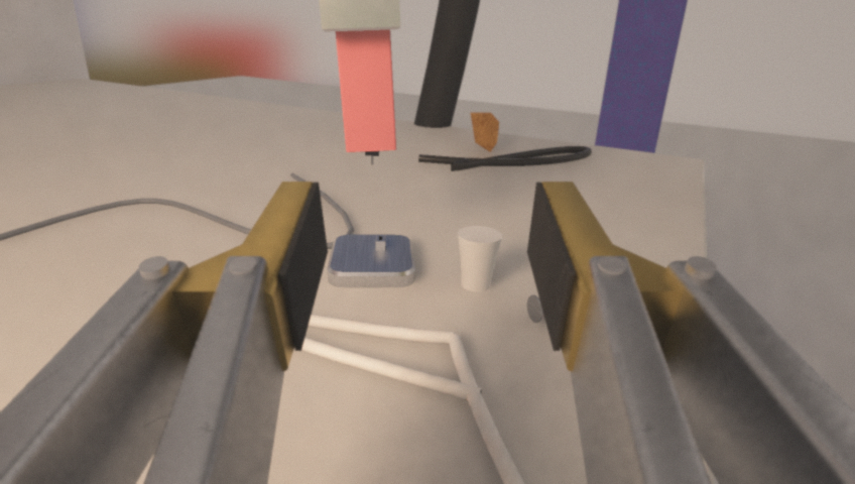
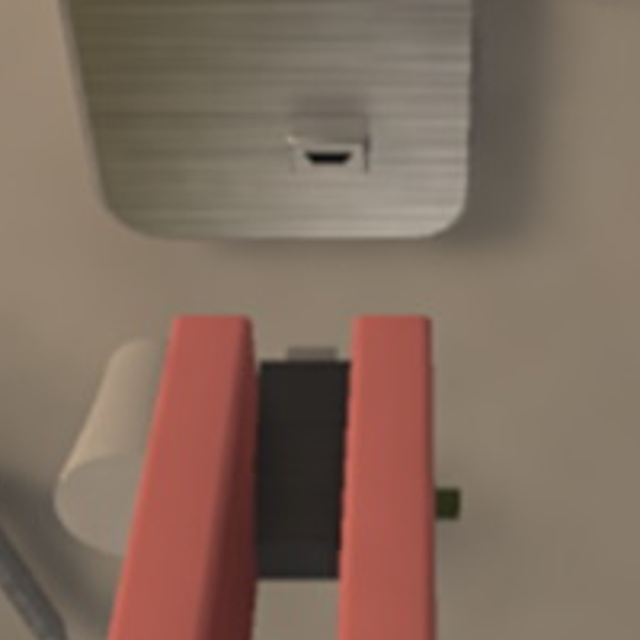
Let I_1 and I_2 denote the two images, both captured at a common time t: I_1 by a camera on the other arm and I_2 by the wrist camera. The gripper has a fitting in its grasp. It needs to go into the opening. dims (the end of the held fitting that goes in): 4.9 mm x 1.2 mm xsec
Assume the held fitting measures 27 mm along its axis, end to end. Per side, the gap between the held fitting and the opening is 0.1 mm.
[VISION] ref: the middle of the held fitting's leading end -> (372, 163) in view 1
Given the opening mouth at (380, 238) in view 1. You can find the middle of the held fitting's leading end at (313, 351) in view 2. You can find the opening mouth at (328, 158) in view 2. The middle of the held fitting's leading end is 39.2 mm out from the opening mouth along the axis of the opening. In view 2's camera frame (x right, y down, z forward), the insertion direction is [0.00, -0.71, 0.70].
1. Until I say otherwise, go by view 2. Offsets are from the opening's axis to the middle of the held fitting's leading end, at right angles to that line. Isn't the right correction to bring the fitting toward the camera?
No

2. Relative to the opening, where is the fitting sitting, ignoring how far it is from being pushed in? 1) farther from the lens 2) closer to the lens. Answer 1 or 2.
2
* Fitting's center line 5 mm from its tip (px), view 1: (372, 153)
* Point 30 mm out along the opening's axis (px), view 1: (380, 182)
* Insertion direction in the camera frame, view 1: [-0.04, 0.92, 0.40]
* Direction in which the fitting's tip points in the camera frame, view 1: [-0.04, 0.92, 0.40]
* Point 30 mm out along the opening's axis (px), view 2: (316, 322)
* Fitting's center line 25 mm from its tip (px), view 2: (299, 544)
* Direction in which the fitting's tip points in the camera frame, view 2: [0.00, -0.71, 0.70]
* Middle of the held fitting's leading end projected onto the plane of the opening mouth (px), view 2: (329, 128)
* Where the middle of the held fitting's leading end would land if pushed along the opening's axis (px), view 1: (372, 237)
